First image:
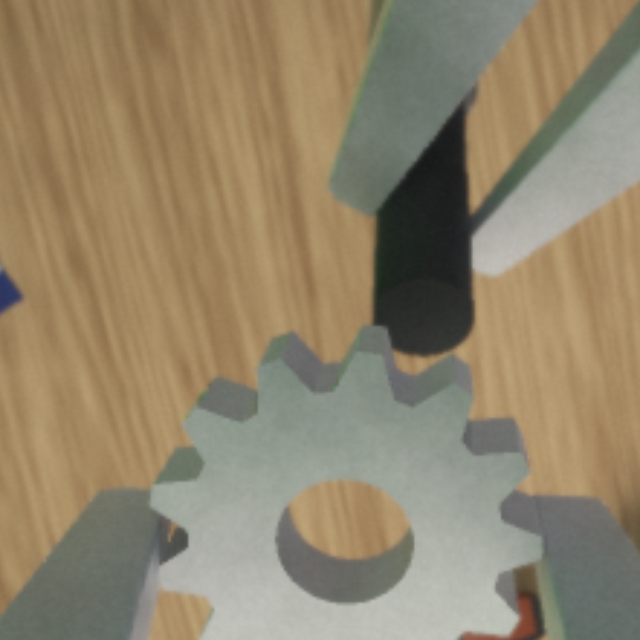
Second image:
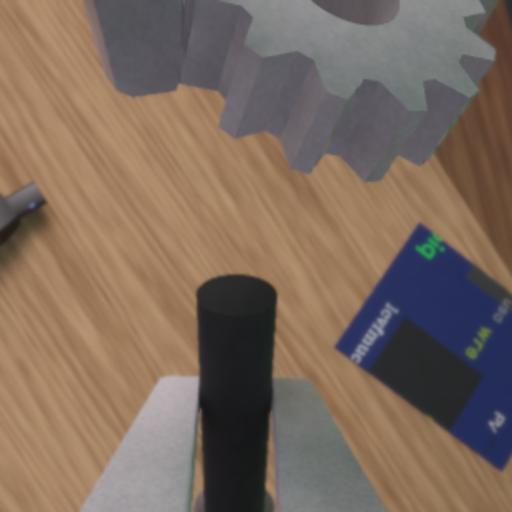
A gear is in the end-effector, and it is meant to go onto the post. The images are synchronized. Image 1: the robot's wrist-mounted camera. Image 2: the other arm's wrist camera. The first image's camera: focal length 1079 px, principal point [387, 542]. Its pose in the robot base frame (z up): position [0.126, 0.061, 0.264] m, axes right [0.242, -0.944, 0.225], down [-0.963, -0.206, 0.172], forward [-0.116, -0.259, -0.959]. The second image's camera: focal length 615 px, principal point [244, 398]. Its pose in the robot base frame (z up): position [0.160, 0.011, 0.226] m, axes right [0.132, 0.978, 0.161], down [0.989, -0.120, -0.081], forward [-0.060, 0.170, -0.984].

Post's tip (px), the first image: [423, 319]
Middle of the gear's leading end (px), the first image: [351, 502]
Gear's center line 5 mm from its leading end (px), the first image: [348, 522]
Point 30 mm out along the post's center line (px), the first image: [424, 511]
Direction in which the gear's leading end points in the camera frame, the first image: [0.04, -0.43, 0.90]
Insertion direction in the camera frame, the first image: [0.02, -0.81, 0.59]
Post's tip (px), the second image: [236, 294]
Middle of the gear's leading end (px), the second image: [311, 63]
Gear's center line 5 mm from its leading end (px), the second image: [327, 25]
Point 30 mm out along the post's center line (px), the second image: [239, 83]
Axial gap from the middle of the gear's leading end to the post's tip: 32 mm
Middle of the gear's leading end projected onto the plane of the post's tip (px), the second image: [293, 294]
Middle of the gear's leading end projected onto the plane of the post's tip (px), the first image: [361, 290]

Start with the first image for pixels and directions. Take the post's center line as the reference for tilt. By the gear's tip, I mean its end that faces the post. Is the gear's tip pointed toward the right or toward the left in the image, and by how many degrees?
Toward the right, 2°

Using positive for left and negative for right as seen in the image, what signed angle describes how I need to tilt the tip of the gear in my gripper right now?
2°

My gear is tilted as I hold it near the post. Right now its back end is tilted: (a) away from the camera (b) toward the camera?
b

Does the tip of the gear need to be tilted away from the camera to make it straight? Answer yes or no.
no

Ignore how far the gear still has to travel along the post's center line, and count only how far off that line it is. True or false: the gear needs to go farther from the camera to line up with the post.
True

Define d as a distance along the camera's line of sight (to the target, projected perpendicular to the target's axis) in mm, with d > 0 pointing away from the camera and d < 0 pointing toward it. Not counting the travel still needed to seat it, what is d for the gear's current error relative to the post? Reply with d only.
-4

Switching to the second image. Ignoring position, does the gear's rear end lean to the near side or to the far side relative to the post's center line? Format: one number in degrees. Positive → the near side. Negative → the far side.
24

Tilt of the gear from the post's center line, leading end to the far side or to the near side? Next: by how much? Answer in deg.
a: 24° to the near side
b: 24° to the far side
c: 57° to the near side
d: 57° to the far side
b
